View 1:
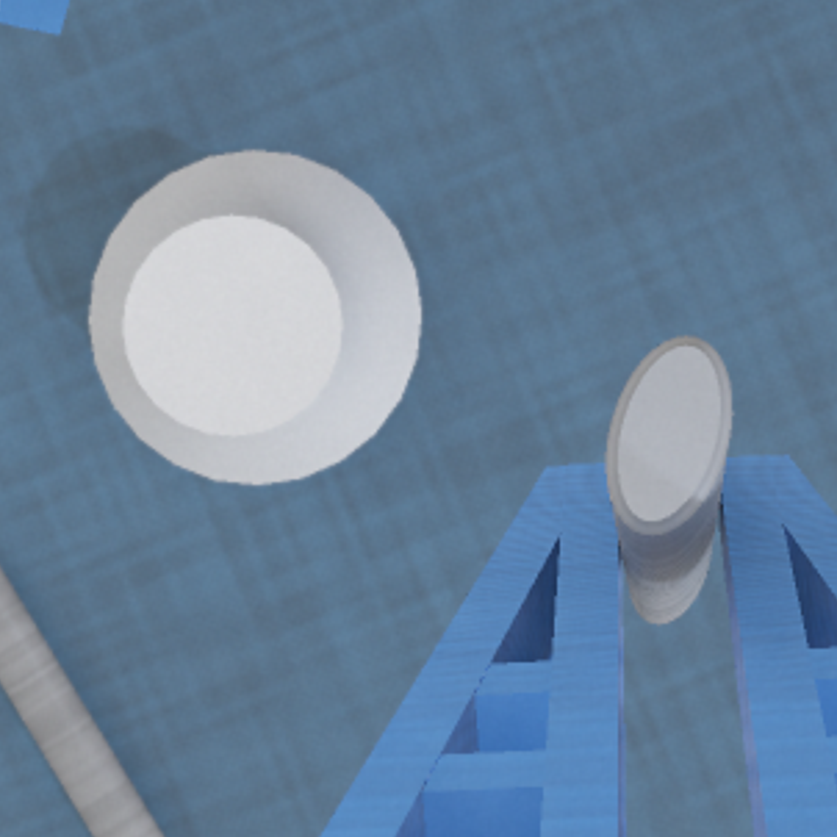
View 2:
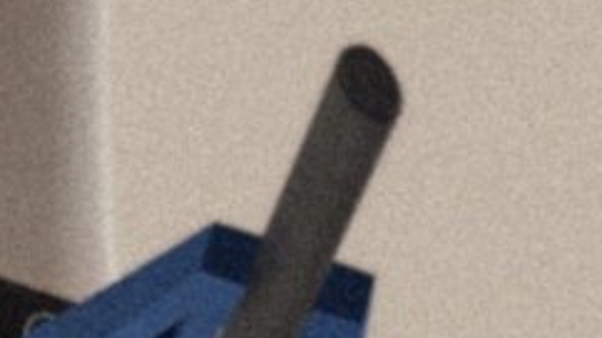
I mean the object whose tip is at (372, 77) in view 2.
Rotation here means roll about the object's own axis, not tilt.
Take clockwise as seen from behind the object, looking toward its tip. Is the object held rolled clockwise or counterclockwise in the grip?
clockwise
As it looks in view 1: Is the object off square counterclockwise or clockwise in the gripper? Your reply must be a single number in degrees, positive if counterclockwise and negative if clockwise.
-18
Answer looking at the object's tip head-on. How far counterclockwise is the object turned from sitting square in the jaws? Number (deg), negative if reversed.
+18
